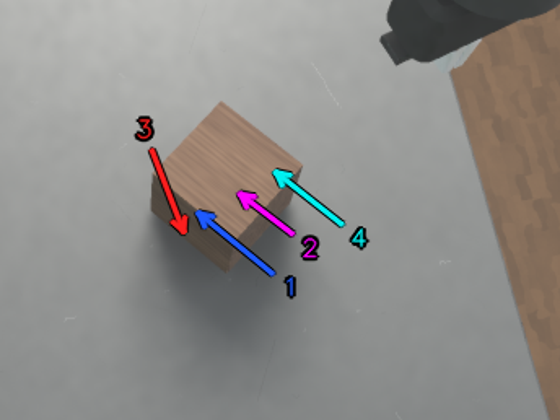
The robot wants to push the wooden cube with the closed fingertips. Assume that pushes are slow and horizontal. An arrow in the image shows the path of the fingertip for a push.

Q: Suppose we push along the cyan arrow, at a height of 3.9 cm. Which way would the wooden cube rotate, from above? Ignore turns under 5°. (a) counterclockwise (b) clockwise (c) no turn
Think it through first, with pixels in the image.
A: The push goes from [341, 224] to [276, 172].
In the image, it goes mostly left.
The center of mass is at [224, 188]. Projected to the push's height, it's at [225, 182].
The push's line passes above the center of mass.
Pushing left, above the center of mass, turns it counterclockwise.
Answer: a
